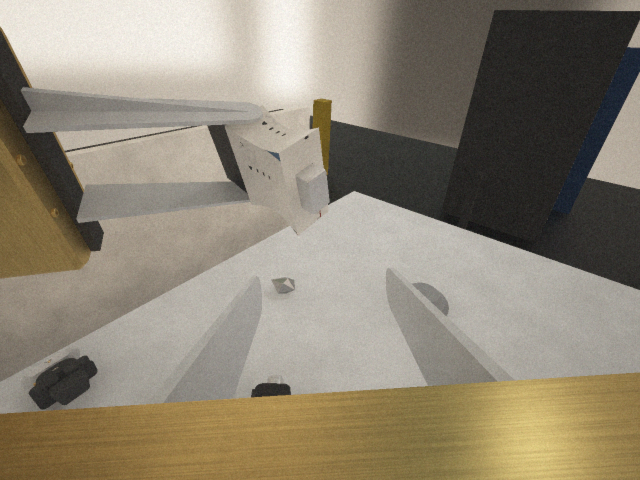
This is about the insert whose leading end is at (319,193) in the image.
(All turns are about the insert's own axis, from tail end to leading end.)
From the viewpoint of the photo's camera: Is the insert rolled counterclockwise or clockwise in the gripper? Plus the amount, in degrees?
counterclockwise, 9 deg
